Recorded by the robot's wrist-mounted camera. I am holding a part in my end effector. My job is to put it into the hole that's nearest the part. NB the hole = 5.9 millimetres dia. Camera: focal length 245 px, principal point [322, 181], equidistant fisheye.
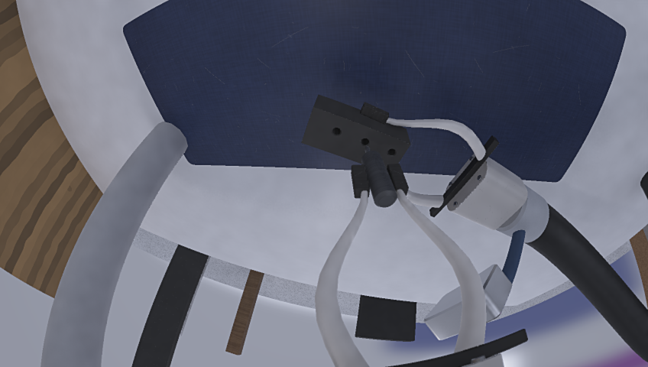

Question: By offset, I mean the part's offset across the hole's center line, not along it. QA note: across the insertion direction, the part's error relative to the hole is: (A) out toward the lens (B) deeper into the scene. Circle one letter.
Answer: A
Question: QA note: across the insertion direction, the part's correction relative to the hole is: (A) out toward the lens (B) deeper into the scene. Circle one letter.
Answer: B
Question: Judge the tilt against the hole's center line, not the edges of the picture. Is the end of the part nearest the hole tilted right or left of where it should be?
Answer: left
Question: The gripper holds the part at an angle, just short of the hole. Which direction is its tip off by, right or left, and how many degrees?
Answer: Left, 12 degrees
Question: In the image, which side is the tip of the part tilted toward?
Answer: Left
